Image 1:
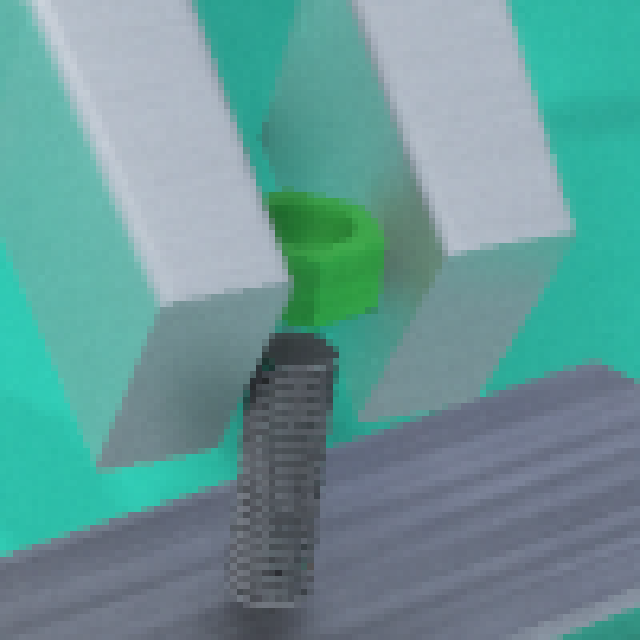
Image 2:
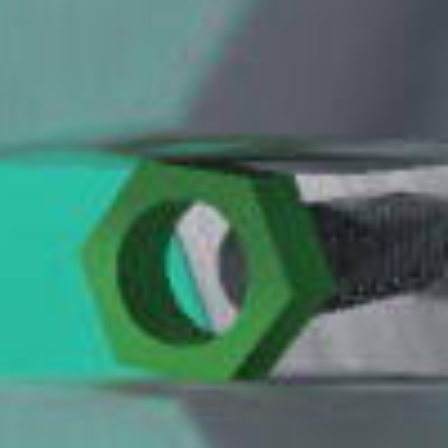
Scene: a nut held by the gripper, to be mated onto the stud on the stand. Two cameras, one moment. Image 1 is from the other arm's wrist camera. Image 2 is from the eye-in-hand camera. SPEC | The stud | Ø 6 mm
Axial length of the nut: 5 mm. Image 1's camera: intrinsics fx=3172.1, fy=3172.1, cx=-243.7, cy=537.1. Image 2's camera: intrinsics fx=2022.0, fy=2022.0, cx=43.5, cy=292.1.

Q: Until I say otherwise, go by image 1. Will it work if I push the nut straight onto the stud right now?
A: Yes. It's lined up and straight, so guide it straight on.

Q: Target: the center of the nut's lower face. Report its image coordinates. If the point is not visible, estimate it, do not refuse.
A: [295, 294]

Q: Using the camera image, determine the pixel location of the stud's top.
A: [294, 348]

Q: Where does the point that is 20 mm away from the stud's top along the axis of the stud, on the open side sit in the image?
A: [326, 66]

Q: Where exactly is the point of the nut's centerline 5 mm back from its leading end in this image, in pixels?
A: [303, 225]

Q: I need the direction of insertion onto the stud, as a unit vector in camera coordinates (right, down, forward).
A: [-0.02, 0.87, 0.50]

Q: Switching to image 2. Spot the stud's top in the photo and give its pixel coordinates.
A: [267, 266]

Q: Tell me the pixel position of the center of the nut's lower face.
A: [230, 265]

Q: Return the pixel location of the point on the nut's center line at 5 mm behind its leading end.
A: [181, 273]

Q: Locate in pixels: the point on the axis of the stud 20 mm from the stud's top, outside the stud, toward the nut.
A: [61, 304]

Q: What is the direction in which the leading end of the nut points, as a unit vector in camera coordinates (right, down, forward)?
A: [0.52, -0.08, 0.85]

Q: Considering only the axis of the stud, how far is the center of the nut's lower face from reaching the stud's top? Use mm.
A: 4.1 mm

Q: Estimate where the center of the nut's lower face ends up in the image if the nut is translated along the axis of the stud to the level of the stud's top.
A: [266, 259]

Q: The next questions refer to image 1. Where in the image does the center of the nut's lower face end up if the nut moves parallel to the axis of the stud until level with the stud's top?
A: [289, 349]
